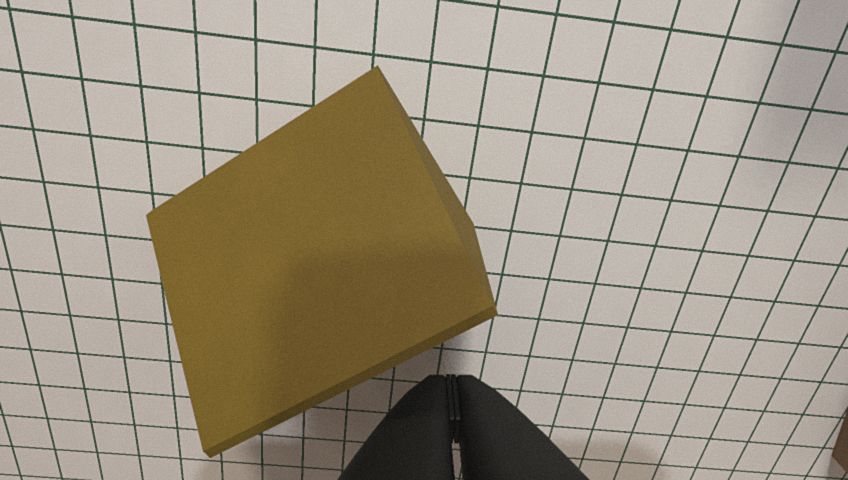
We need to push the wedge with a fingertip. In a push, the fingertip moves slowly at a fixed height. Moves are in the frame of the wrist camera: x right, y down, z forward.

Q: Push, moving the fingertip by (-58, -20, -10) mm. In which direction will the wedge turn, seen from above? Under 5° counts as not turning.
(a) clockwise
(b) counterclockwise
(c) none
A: a
